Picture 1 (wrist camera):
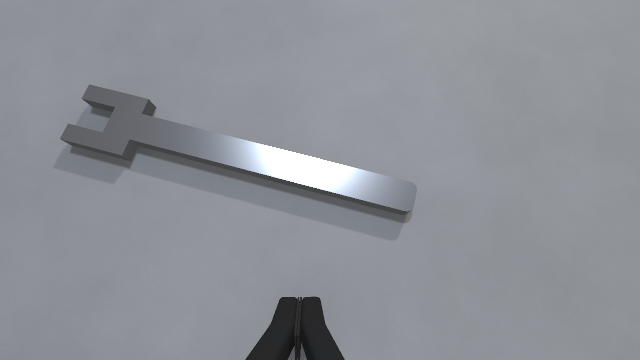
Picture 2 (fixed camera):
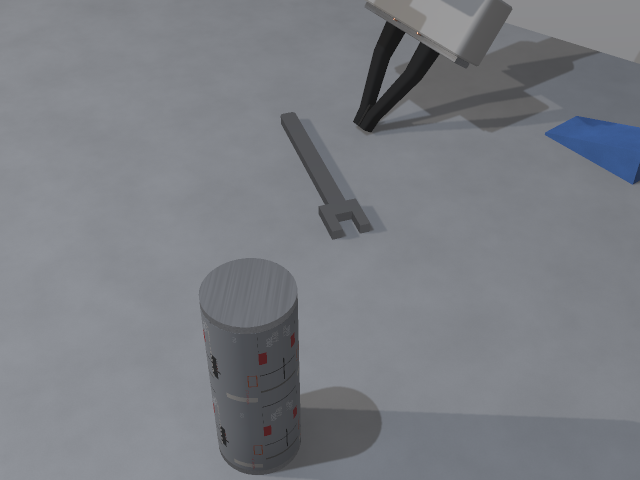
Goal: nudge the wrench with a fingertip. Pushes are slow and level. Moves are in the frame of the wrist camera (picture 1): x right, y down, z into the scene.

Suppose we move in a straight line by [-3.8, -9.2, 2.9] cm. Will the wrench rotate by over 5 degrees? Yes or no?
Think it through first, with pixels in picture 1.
The push goes from [300, 308] to [232, 117].
In picture 1, it goes mostly up.
The center of mass is at [224, 151].
The push's line passes right of the center of mass.
Pushing up, right of the center of mass, turns it counterclockwise.
Answer: Yes
